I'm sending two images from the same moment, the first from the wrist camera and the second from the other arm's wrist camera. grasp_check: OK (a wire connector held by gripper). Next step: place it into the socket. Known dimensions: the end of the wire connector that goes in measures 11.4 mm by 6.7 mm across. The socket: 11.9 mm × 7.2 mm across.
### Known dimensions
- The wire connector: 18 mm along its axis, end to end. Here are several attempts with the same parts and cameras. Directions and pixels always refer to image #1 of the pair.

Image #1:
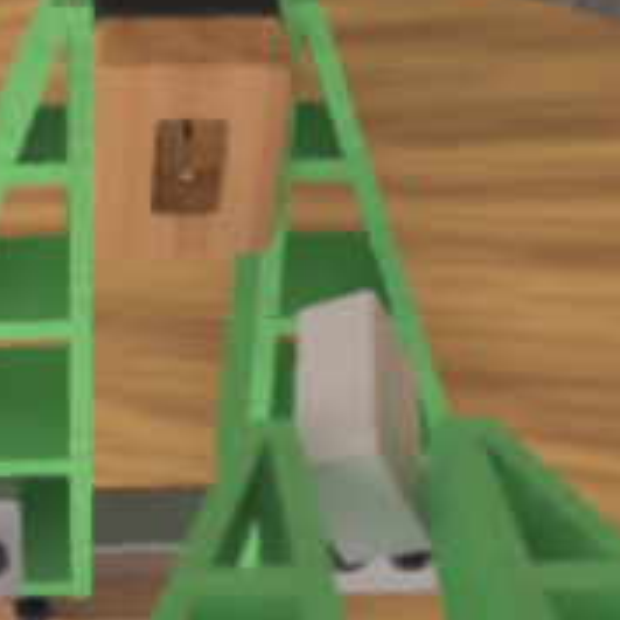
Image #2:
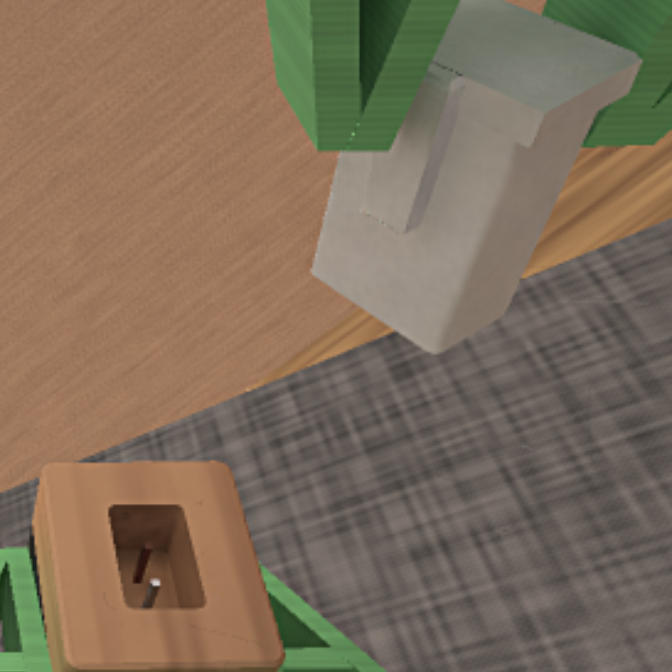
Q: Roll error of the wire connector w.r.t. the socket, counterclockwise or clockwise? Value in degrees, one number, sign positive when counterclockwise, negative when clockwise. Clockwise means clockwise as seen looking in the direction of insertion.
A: +29

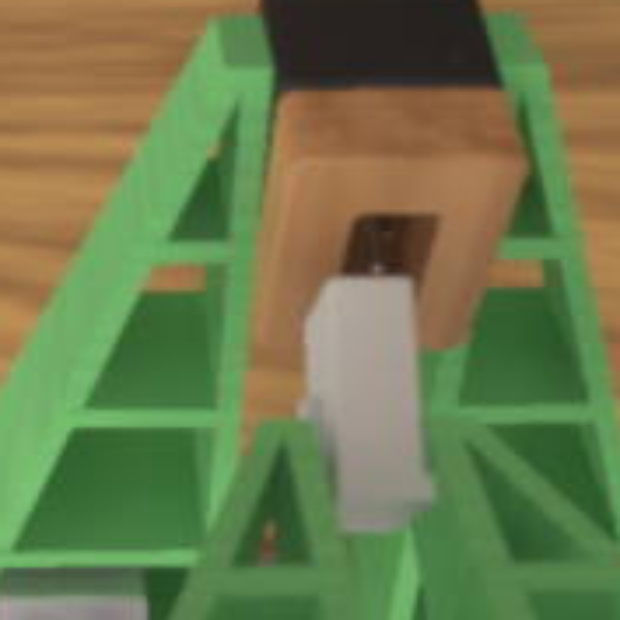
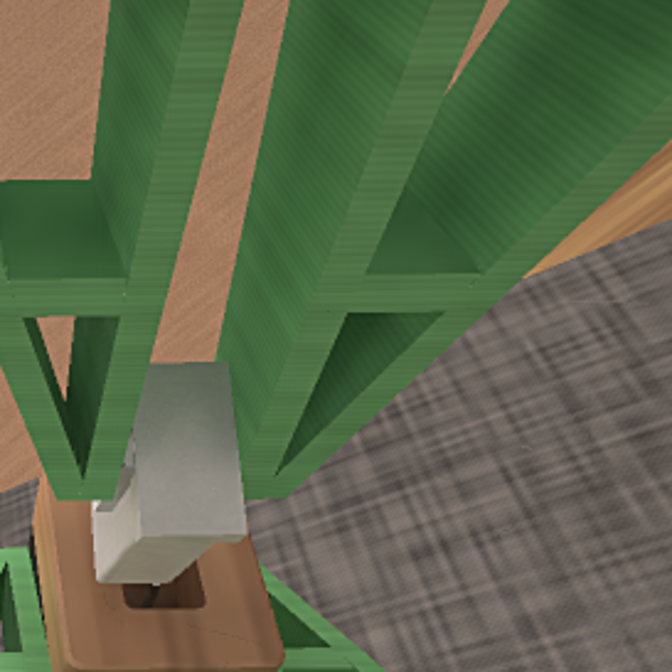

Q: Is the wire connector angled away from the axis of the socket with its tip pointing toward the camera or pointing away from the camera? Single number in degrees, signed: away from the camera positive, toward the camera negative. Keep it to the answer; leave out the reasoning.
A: -21

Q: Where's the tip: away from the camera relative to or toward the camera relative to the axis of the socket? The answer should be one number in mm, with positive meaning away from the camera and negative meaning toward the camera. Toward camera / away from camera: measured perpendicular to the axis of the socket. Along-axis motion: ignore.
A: -1.4

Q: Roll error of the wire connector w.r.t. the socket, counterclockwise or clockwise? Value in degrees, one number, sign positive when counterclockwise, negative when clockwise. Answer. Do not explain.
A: 0

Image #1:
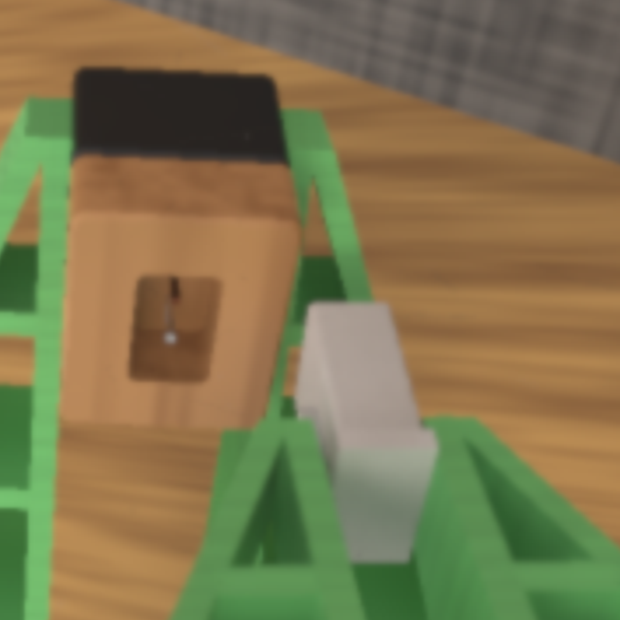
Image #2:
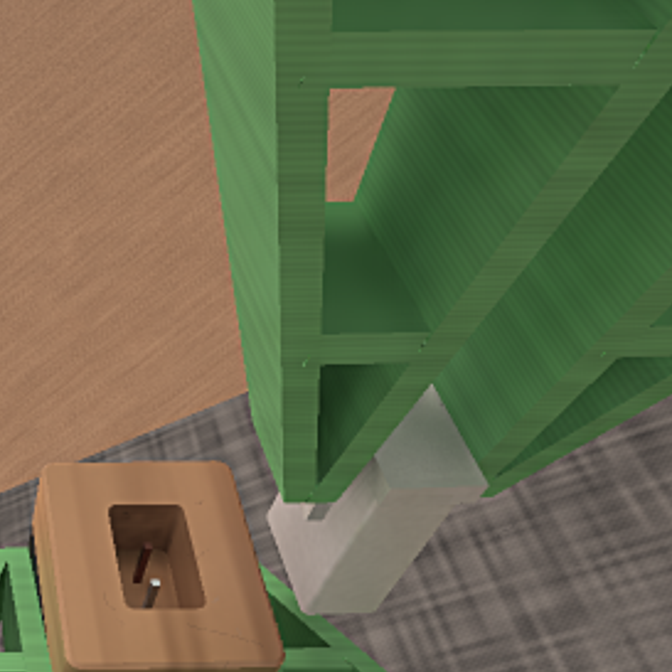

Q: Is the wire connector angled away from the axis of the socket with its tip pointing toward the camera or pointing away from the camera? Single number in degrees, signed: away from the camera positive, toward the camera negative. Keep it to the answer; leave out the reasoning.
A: 0

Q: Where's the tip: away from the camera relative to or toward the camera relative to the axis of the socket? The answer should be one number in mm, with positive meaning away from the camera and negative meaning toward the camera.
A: +4.6

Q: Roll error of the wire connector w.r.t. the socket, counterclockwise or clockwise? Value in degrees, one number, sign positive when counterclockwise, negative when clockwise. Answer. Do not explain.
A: +3
